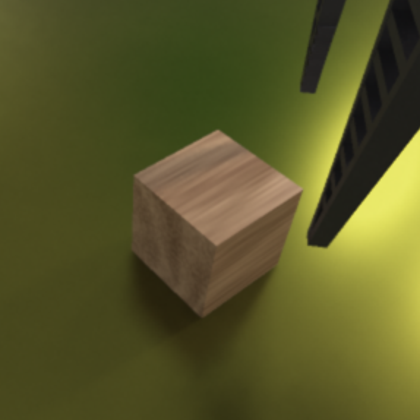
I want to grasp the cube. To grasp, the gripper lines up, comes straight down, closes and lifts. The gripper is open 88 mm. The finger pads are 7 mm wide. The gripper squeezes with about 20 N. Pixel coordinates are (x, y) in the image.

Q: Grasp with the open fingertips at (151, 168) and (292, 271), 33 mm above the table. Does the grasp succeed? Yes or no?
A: Yes
